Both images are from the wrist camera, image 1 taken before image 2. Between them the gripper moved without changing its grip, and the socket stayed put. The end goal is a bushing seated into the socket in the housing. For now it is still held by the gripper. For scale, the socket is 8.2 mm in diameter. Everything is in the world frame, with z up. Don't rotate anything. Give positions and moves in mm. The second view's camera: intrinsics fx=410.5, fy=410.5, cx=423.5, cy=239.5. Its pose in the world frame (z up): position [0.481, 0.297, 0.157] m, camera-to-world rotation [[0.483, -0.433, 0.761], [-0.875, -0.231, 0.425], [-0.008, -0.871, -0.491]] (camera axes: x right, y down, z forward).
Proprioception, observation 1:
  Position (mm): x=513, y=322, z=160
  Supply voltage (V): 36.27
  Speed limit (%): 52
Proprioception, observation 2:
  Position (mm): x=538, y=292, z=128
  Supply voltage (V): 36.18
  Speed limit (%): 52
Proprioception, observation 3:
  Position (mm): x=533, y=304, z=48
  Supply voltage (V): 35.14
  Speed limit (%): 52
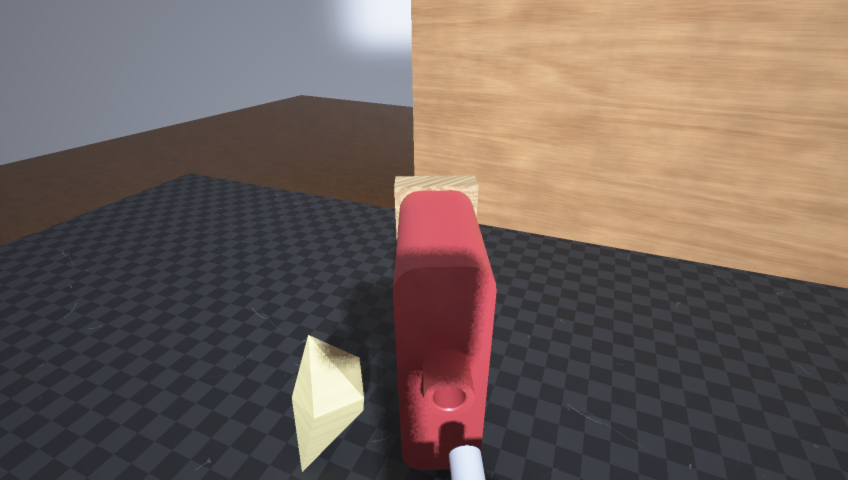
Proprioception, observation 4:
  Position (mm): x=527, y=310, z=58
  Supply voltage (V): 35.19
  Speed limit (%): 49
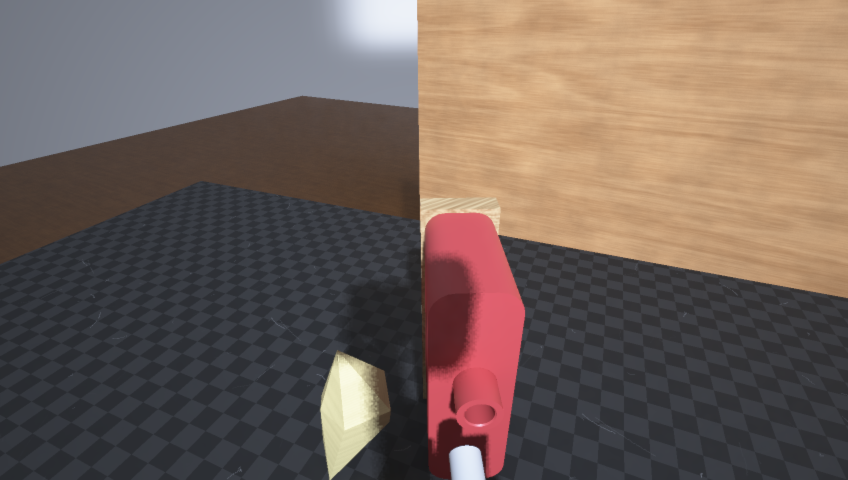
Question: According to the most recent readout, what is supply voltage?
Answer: 35.19 V
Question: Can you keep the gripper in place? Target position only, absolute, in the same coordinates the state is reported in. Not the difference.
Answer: x=527, y=310, z=58
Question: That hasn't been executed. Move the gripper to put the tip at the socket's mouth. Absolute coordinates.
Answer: x=538, y=310, z=60
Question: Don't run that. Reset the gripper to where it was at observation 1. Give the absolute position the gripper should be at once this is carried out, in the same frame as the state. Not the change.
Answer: x=513, y=322, z=160
